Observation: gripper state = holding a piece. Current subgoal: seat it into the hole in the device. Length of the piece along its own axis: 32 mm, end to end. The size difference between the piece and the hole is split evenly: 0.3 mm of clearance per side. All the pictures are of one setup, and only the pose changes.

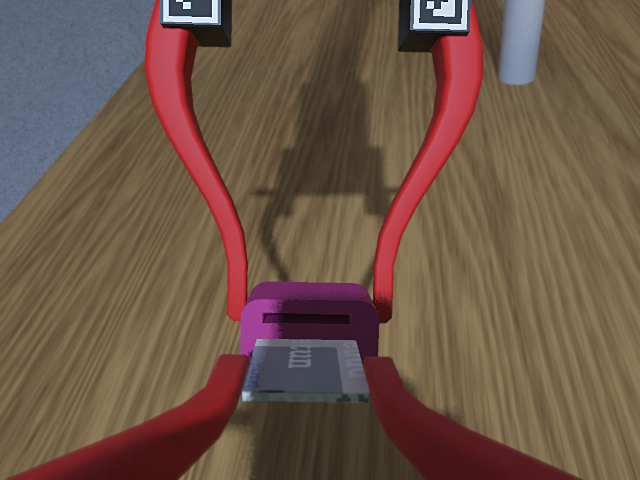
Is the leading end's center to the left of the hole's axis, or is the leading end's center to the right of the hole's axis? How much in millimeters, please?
0.0 mm

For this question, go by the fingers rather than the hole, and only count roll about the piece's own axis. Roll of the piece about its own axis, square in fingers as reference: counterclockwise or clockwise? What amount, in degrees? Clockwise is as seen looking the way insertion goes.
0°

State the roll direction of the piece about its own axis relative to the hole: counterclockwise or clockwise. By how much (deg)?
0°
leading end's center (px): (306, 343)
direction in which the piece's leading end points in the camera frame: [-0.02, -0.13, 0.99]
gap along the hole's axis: 21.8 mm

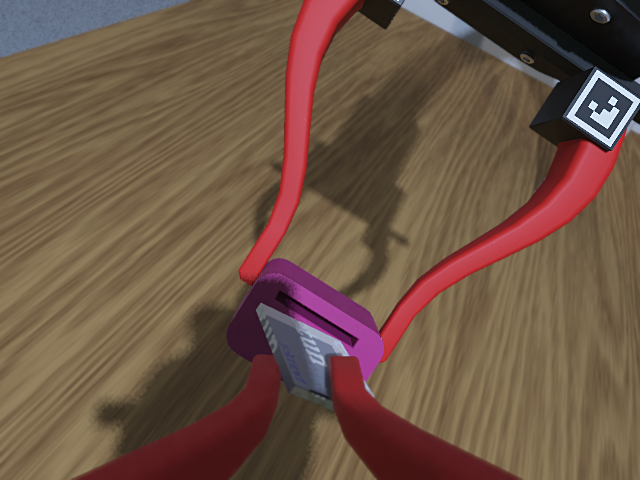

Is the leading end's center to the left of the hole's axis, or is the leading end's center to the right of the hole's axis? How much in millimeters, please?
left, 4.3 mm

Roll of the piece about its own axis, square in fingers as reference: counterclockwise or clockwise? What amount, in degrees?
clockwise, 34°

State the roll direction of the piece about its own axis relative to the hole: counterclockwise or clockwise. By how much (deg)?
0°
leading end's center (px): (299, 325)
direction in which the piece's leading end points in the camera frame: [-0.29, -0.36, 0.89]
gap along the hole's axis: 13.2 mm

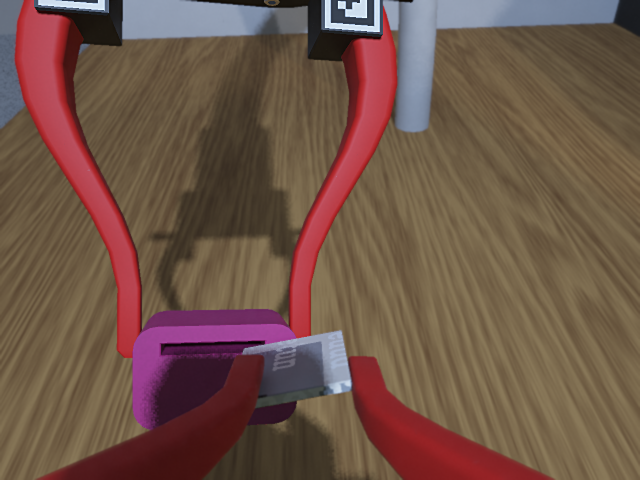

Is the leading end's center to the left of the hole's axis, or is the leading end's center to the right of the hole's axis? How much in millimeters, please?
right, 19.0 mm

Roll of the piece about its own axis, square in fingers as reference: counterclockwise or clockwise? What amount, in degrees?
counterclockwise, 12°

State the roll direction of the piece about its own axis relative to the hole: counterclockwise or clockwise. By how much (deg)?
counterclockwise, 12°
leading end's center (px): (293, 343)
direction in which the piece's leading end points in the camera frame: [-0.02, -0.13, 0.99]

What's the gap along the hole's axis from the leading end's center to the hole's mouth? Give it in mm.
Hard to tell when looking along the axis: probably 0 to 5 mm. A look from the side would settle it.

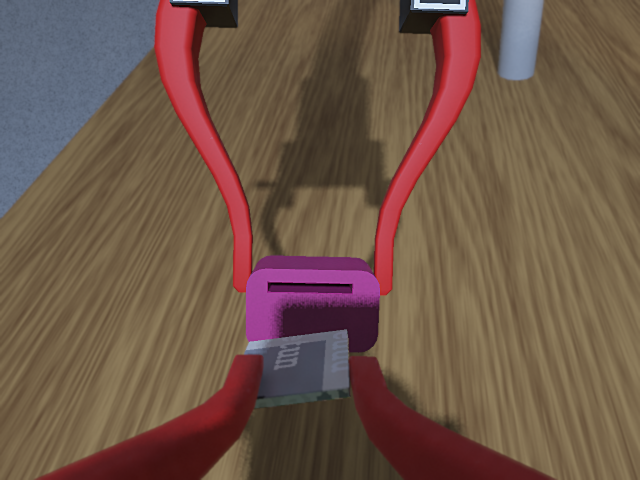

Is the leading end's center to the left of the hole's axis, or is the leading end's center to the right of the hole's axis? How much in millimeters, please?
left, 2.8 mm

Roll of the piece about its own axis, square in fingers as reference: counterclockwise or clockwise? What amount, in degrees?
counterclockwise, 10°

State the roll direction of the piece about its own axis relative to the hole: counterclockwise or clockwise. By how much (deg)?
counterclockwise, 10°
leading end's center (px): (298, 339)
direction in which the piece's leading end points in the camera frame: [0.04, -0.18, 0.98]

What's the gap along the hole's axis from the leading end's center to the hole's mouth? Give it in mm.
Hard to tell when looking along the axis: probably 14 to 31 mm. A look from the side would settle it.

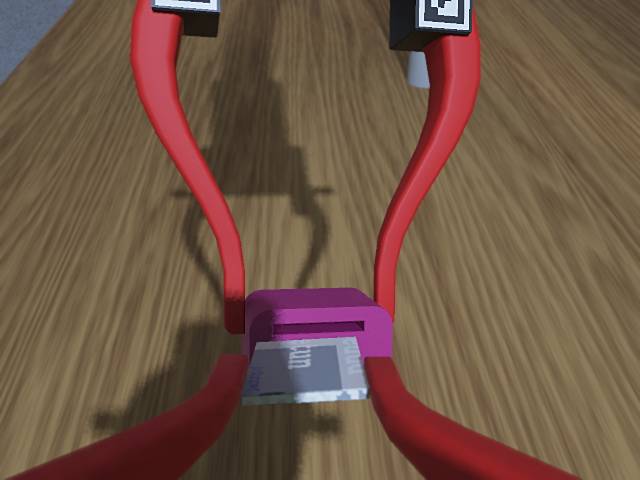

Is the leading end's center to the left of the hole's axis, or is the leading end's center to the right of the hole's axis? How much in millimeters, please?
left, 6.0 mm

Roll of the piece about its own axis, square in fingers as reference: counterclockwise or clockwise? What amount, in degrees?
counterclockwise, 4°

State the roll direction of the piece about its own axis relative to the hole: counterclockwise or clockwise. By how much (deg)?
counterclockwise, 4°
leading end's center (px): (306, 343)
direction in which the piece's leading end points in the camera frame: [-0.02, -0.13, 0.99]
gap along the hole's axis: 12.3 mm

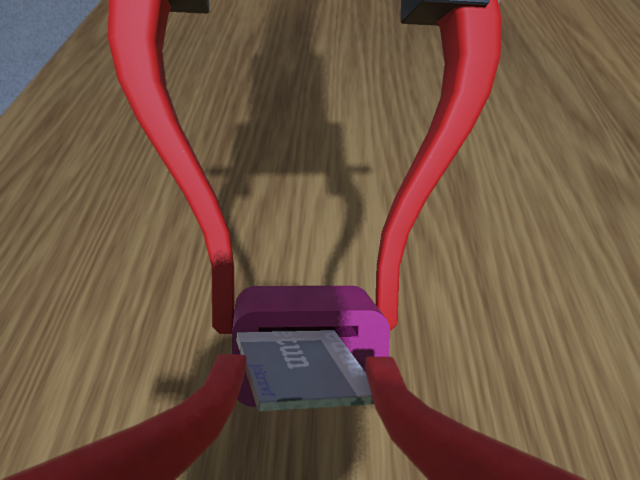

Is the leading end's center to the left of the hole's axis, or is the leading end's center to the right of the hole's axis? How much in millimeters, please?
left, 5.5 mm

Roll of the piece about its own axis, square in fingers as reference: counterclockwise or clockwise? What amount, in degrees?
clockwise, 4°

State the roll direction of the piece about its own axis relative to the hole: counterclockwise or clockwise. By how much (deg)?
clockwise, 3°
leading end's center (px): (286, 335)
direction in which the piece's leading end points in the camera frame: [-0.27, -0.24, 0.93]
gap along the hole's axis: 2.0 mm

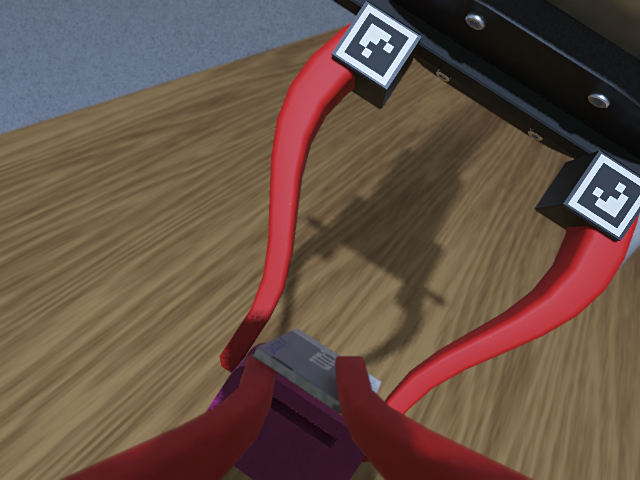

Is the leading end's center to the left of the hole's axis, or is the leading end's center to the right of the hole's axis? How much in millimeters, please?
right, 6.4 mm

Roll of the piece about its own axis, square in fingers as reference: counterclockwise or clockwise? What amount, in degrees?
clockwise, 30°

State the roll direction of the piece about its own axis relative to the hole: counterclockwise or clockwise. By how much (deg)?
counterclockwise, 3°
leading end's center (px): (336, 357)
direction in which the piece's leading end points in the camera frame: [0.20, 0.04, 0.98]
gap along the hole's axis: 1.9 mm

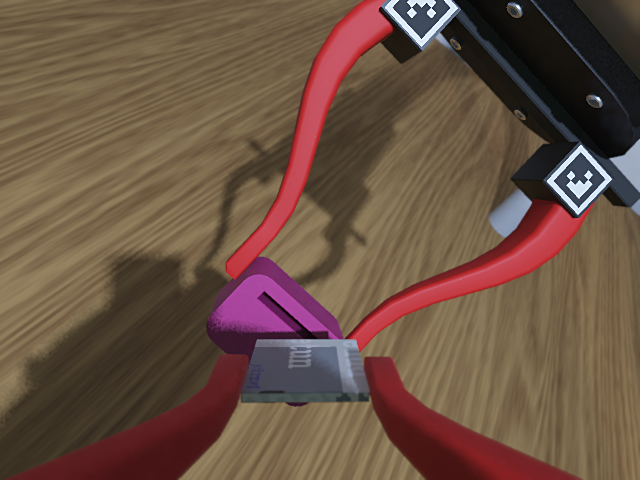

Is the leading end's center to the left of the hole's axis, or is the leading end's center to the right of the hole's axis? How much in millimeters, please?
right, 2.9 mm

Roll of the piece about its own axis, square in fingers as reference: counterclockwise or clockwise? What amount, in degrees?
counterclockwise, 1°

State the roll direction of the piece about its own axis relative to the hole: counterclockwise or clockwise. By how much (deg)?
counterclockwise, 44°
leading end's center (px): (306, 343)
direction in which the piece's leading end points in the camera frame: [-0.02, -0.13, 0.99]
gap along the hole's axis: 23.9 mm
